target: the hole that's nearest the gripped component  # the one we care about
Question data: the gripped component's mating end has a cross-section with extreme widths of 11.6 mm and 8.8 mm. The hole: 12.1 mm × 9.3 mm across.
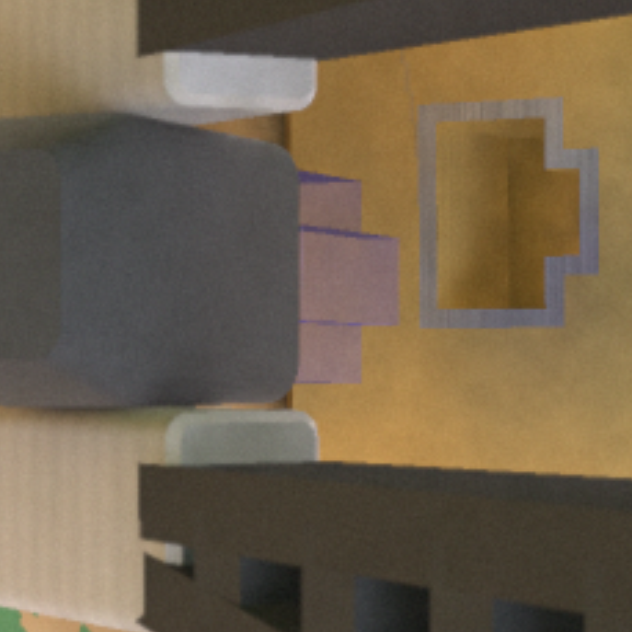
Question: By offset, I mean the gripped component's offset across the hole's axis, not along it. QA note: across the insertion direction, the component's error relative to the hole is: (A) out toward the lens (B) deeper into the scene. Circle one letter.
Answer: B
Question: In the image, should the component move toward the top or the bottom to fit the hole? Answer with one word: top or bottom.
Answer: top
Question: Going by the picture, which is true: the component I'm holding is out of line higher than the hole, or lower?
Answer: lower
